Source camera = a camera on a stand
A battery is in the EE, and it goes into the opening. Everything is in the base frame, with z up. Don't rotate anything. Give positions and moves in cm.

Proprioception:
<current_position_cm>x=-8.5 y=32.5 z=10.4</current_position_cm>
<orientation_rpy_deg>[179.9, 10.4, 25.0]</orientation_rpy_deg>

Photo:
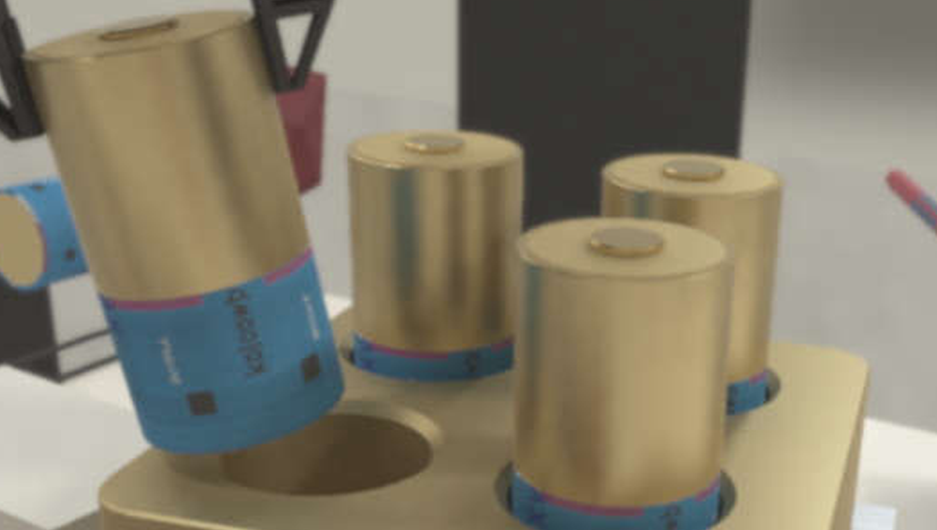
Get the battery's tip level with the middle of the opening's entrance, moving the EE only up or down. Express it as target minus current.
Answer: x=0.0 y=0.0 z=-0.7
